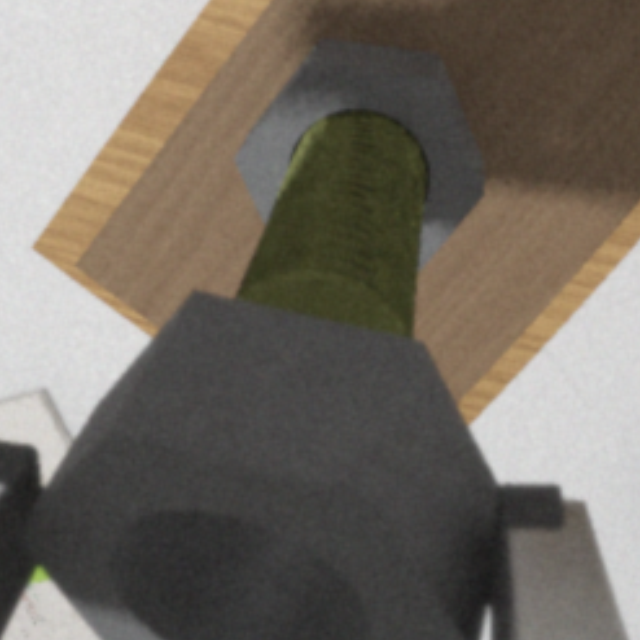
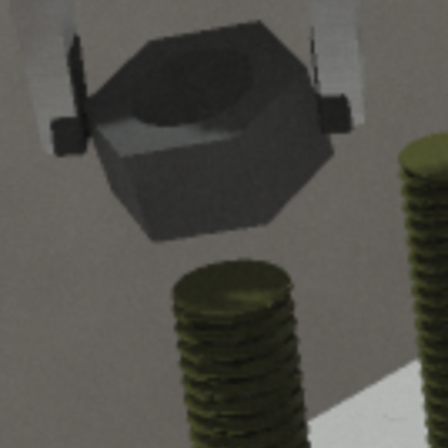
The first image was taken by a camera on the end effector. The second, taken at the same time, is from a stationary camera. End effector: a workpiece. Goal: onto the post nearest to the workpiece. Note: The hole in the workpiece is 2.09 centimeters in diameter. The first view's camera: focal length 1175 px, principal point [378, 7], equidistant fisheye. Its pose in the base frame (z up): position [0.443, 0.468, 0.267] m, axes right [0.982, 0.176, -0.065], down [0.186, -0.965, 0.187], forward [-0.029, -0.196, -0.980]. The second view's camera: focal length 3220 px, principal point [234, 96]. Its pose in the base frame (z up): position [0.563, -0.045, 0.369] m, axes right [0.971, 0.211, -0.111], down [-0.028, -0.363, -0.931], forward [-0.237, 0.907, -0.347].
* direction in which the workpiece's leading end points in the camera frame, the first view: [0.22, -0.39, 0.89]
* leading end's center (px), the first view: [297, 454]
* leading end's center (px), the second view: [222, 174]
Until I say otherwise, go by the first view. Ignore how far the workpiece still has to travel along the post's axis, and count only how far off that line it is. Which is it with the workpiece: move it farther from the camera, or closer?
Move it farther from the camera, 0.8 mm.
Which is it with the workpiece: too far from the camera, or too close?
Too close to the camera, 0.8 mm.
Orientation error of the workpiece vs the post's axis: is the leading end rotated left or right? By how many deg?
6 deg right
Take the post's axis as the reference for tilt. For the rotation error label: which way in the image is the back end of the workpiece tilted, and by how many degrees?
Left, 6°
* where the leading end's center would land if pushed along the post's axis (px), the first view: [321, 356]
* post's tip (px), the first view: [313, 361]
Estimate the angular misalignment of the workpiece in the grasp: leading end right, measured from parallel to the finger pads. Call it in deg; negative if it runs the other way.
9
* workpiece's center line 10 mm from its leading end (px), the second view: [204, 123]
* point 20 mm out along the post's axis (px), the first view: [286, 469]
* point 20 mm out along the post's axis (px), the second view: [216, 167]
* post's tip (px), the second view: [230, 282]
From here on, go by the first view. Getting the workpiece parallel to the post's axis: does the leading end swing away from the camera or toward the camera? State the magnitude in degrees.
14 deg away
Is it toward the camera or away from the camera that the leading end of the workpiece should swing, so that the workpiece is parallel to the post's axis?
away
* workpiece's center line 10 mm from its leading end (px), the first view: [263, 538]
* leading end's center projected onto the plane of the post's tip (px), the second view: [235, 280]
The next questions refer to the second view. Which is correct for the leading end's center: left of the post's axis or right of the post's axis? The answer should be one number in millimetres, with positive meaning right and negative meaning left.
0.9
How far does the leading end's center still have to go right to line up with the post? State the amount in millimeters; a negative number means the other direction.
-0.9
